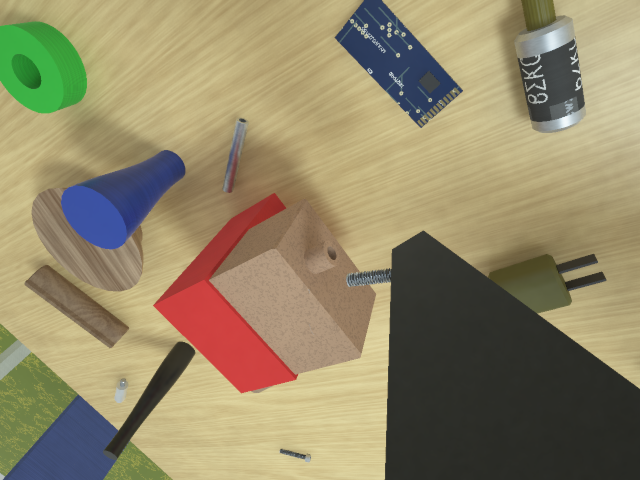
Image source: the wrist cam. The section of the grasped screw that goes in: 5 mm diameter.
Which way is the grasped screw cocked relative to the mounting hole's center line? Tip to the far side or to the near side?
Near side

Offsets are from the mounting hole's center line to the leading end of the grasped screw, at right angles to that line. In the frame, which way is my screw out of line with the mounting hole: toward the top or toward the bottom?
bottom

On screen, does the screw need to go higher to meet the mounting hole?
Yes

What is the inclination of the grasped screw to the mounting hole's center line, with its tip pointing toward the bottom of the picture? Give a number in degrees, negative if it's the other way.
-14

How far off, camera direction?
27.8 mm too close to the camera.

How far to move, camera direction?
27.8 mm away from the camera.
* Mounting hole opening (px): [331, 253]
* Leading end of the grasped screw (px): [348, 280]
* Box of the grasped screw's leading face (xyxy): [345, 273, 351, 286]
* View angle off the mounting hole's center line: 60°
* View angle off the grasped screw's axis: 69°
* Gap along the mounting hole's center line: 18.4 mm
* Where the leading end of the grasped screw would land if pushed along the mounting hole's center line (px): [308, 295]
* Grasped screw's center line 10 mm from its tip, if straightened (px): [372, 270]
